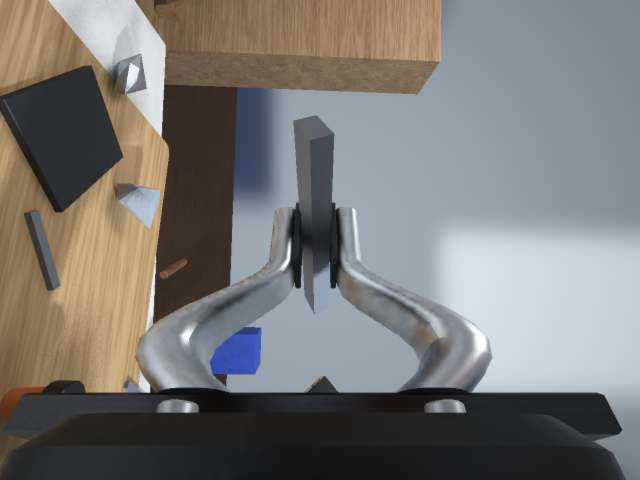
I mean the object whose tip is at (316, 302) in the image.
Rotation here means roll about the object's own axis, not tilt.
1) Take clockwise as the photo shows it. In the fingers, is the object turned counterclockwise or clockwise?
counterclockwise

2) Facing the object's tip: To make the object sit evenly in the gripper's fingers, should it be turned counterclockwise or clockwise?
counterclockwise
